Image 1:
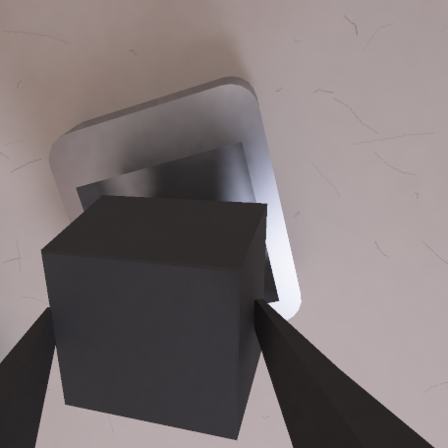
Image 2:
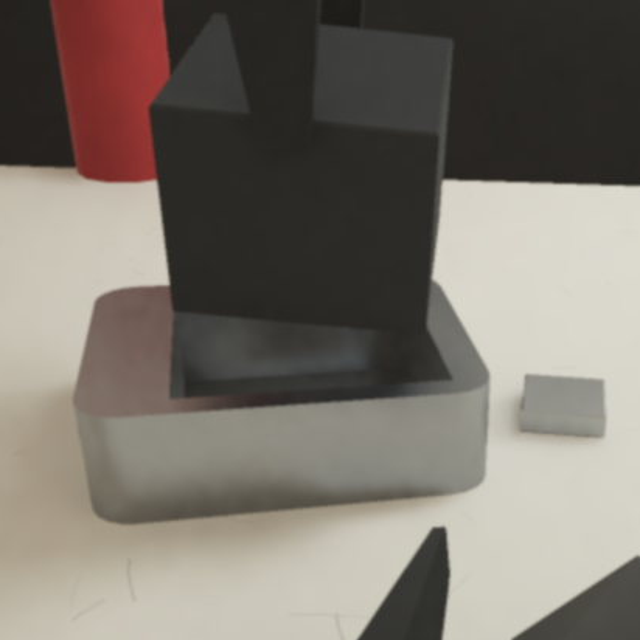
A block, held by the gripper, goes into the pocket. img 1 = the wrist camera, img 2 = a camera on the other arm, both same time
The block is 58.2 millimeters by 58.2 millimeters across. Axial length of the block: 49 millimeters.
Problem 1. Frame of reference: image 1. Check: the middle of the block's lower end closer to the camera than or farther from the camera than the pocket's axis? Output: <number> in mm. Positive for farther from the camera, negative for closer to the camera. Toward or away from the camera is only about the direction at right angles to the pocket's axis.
3.2

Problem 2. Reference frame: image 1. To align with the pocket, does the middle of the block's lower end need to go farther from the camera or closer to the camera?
Closer

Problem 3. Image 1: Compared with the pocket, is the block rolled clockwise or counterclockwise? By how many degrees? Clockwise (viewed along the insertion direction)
Clockwise, 14 degrees

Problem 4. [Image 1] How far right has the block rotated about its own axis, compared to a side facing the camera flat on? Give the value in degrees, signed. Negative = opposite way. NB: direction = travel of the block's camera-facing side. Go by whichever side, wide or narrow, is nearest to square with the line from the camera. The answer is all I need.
-28

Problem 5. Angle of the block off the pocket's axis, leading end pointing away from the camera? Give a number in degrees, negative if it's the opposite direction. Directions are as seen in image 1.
-6

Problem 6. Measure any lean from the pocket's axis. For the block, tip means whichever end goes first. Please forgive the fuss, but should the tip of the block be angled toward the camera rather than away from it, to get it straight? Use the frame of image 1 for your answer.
No

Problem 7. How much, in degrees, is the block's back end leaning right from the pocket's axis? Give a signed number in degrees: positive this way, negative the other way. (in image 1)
-9

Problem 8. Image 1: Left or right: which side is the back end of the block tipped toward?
Left
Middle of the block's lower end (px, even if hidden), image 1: [183, 273]
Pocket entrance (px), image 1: [177, 244]
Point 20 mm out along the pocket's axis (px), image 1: [172, 264]
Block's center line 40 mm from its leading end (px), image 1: [148, 331]
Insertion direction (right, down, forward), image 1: [0.21, -0.41, 0.89]
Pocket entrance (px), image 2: [303, 334]
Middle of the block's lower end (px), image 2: [318, 262]
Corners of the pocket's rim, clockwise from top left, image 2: [174, 295], [406, 284], [453, 379], [168, 399]
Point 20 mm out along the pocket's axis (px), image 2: [299, 259]
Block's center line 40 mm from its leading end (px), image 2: [316, 106]
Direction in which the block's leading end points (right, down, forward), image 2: [-0.10, 0.75, 0.65]
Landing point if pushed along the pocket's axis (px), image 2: [321, 329]
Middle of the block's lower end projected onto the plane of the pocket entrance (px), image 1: [187, 254]
